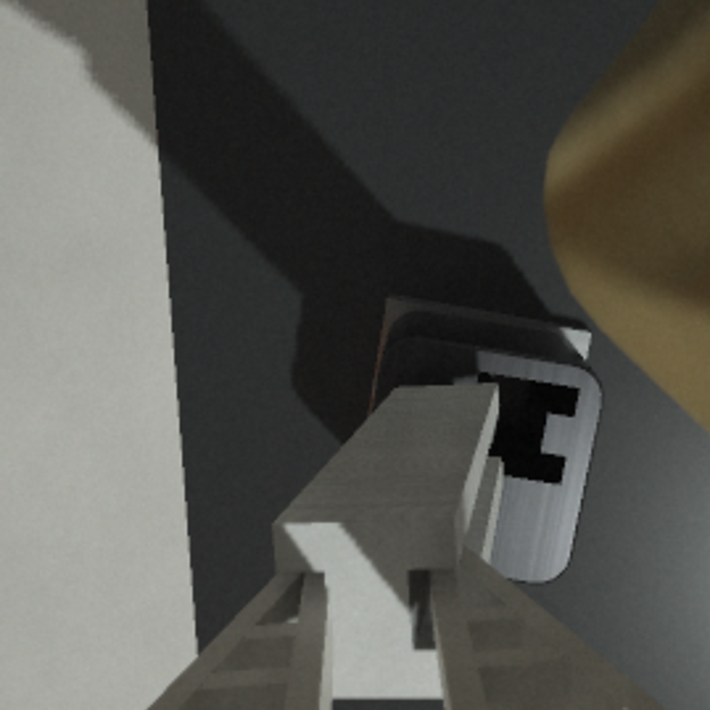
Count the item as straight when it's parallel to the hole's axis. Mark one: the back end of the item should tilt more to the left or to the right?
right
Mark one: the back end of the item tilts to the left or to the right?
left
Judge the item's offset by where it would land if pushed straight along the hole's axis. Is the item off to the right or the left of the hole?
It's off to the left.
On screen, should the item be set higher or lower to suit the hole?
lower
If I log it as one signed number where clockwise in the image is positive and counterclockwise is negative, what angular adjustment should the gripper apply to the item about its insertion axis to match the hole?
14°
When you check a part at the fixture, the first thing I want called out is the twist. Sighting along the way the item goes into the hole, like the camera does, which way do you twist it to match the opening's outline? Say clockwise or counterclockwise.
clockwise
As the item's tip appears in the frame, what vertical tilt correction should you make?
Tip tilted up
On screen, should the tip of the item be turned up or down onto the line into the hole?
up
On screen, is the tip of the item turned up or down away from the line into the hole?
down
